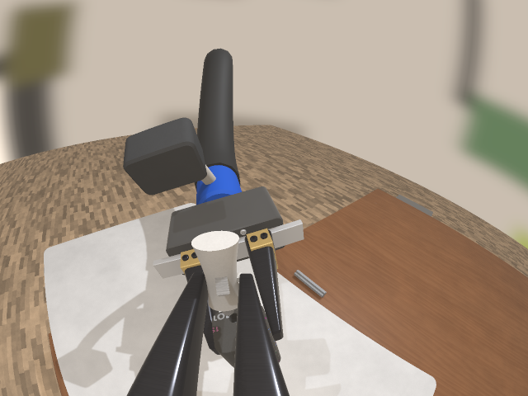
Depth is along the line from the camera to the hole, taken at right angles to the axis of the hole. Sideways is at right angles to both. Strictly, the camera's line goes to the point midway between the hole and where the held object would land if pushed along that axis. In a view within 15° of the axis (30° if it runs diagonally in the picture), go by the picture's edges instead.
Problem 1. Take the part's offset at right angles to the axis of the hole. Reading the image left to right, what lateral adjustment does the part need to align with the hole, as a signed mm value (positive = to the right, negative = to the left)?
+1.1 mm

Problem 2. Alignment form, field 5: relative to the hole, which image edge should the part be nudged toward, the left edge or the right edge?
Right edge

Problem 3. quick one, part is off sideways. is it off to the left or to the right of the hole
to the left

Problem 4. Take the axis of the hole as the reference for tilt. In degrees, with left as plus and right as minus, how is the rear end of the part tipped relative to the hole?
-9°

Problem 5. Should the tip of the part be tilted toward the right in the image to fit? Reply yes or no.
yes

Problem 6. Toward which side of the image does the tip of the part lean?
Left

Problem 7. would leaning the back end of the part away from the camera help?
yes

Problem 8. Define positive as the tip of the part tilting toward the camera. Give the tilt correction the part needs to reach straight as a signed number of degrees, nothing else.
7

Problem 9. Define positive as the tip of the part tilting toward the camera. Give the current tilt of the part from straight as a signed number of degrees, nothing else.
-7

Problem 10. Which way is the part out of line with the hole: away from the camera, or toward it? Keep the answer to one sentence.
It is out of line toward the camera.

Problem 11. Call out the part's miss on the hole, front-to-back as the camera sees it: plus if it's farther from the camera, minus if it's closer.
-1.9 mm

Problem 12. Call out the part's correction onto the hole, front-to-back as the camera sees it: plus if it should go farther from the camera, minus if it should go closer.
+1.9 mm
